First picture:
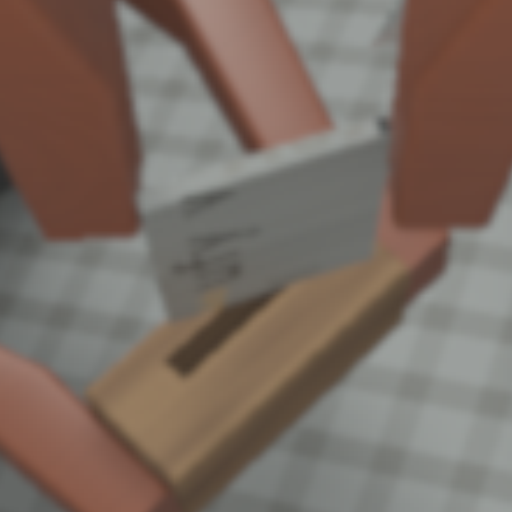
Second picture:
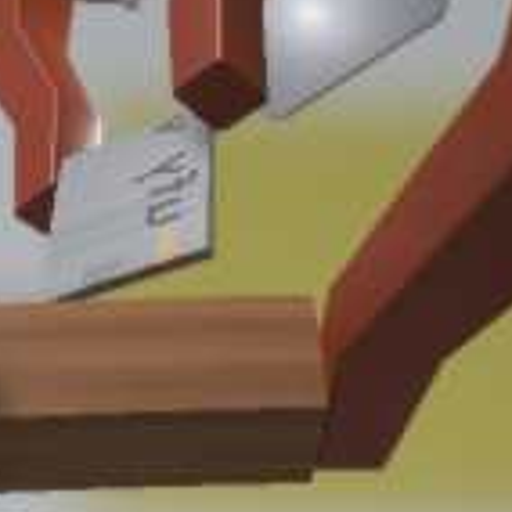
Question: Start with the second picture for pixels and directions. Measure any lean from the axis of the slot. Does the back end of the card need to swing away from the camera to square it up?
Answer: No
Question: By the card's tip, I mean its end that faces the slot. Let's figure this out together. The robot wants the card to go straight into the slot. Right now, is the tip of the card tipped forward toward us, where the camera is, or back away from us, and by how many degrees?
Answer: Forward toward us, 6 degrees.
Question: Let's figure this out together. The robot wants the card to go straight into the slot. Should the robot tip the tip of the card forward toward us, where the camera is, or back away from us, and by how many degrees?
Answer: Back away from us, 6 degrees.
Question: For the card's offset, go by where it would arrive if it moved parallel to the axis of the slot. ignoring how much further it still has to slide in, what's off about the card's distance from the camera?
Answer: it's too far
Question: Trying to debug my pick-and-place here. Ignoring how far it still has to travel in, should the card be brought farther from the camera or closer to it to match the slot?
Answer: Closer
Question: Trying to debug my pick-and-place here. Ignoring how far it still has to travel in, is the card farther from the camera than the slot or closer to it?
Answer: Farther
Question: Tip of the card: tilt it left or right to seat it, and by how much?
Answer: Right by 4°
